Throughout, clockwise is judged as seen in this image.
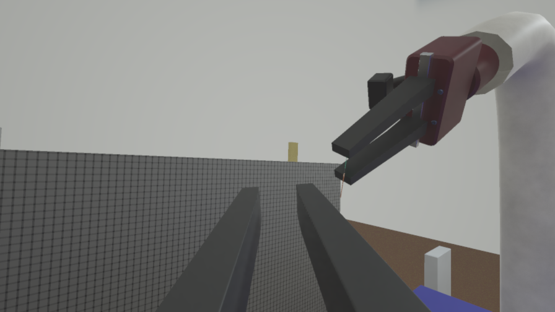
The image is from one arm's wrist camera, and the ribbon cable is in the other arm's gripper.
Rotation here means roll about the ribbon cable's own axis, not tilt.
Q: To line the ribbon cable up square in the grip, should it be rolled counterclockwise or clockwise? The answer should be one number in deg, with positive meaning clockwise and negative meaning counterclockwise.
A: -9

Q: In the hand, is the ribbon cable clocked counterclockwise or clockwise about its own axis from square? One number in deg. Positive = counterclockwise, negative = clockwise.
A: -9

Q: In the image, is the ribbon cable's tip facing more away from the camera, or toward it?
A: toward
